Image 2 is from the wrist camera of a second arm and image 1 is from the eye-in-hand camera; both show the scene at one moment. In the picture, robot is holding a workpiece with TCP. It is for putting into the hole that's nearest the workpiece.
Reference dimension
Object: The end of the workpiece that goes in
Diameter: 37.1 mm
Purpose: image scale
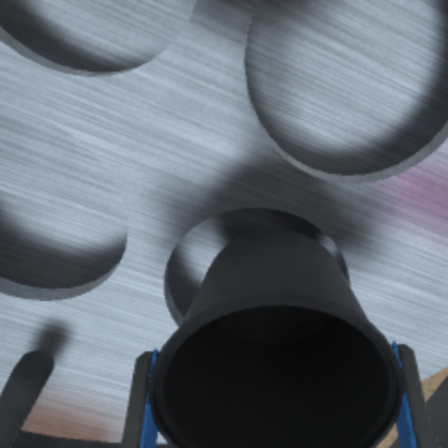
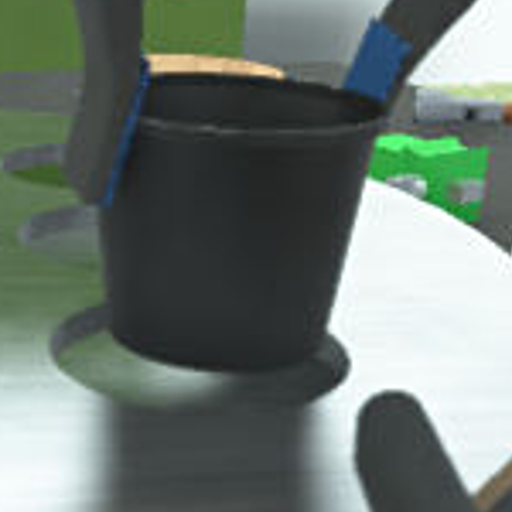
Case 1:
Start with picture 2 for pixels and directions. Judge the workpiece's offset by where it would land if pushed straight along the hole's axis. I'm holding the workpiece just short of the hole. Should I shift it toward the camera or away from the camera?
I should shift it toward the camera.
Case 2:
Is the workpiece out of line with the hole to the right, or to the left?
right
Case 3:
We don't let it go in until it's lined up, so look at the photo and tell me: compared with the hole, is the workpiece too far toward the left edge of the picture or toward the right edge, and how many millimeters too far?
Toward the right edge, 2.5 mm
